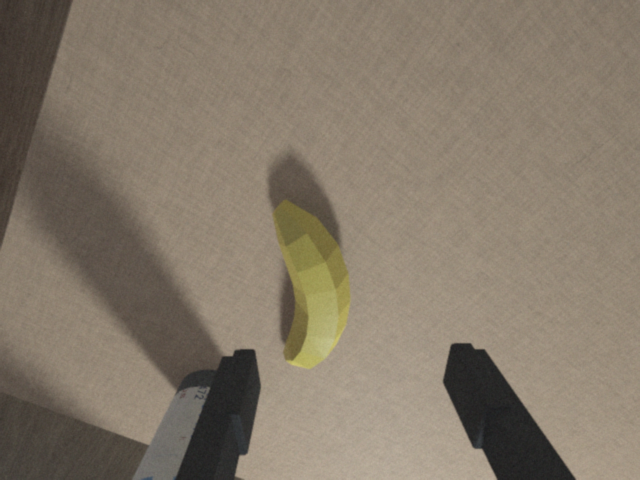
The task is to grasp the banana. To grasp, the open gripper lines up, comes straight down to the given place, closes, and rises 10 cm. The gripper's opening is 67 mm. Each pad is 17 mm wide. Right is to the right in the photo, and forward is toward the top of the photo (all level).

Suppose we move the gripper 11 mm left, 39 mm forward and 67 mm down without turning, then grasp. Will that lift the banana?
No.
